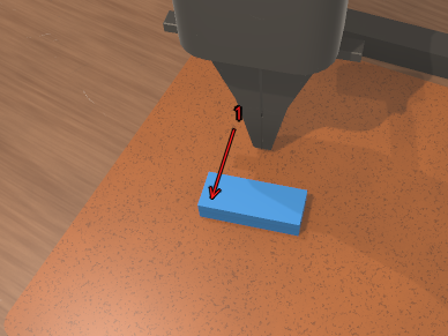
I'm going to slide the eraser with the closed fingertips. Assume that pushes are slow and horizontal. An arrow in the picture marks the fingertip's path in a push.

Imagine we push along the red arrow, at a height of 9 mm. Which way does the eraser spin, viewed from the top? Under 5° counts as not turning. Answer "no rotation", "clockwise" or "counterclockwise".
counterclockwise
